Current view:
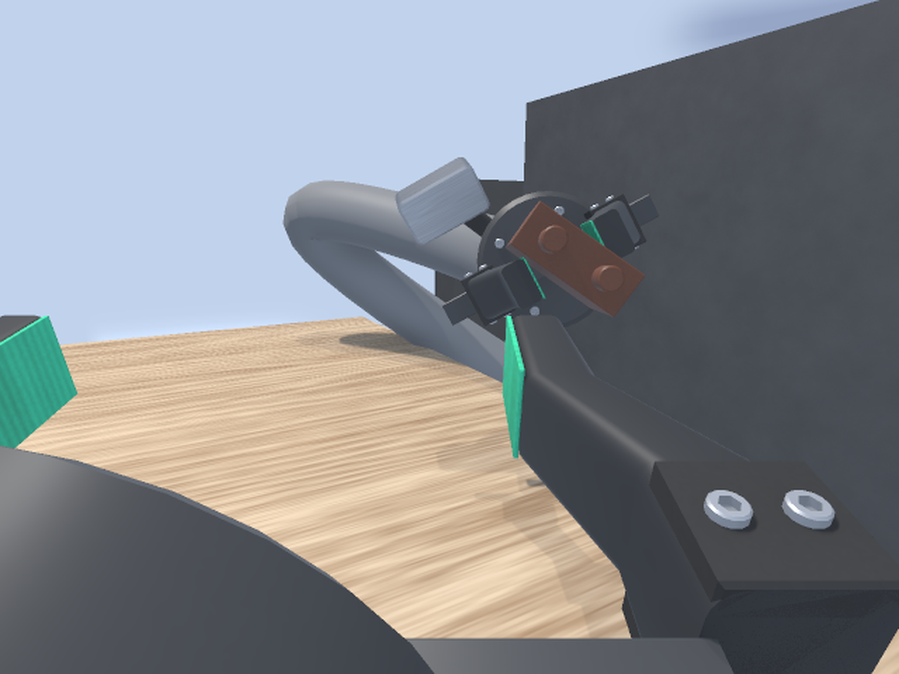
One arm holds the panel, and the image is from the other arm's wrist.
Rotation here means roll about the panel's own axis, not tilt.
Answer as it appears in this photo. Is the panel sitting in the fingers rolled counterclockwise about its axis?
yes
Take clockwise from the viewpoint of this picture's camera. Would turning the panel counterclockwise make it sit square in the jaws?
no
